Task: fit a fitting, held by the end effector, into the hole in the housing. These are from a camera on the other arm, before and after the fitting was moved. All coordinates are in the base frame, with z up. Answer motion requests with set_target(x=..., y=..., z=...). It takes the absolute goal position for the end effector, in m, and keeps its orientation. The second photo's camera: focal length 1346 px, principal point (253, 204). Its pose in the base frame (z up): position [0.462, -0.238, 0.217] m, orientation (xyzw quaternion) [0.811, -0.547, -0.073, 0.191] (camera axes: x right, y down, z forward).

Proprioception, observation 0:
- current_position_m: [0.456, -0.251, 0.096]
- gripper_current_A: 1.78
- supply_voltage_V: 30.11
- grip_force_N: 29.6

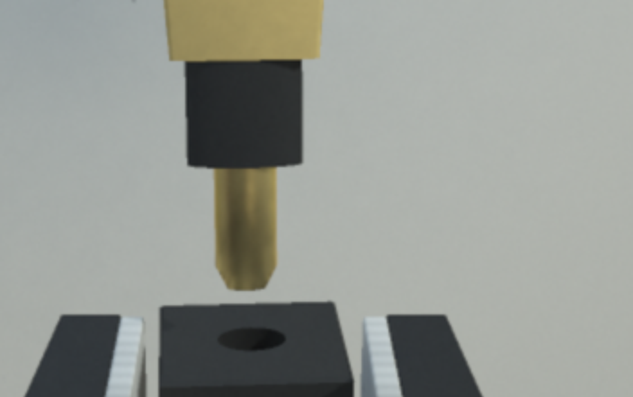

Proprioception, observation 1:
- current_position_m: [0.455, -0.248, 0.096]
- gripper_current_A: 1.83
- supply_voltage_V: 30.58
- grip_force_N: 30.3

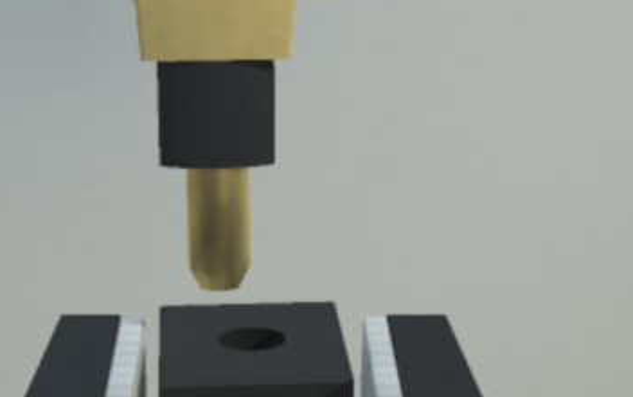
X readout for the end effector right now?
0.455

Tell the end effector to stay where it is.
set_target(x=0.455, y=-0.248, z=0.096)
